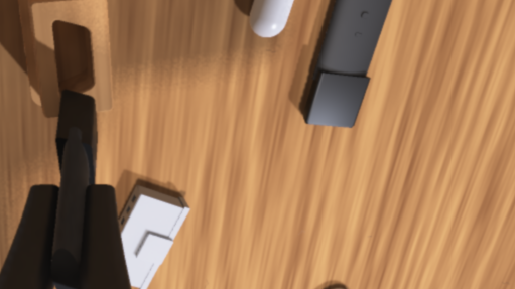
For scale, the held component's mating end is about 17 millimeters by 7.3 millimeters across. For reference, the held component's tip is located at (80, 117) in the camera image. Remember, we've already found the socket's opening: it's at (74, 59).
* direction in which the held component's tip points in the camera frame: [0.01, -0.77, 0.64]
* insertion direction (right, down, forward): [-0.19, -0.50, 0.84]
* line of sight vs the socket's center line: 17 degrees
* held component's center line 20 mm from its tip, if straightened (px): (92, 152)
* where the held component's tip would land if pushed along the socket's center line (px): (78, 111)
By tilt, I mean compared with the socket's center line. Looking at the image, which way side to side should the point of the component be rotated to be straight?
Left
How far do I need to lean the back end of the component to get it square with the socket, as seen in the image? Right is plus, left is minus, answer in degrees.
16°
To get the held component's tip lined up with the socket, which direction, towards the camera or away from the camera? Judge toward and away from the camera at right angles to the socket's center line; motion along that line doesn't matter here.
towards
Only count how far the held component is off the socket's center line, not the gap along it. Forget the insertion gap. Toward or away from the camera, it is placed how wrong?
Too far away from the camera
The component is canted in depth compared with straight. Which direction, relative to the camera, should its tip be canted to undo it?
Away from the camera
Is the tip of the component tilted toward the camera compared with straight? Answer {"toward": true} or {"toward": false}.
{"toward": true}
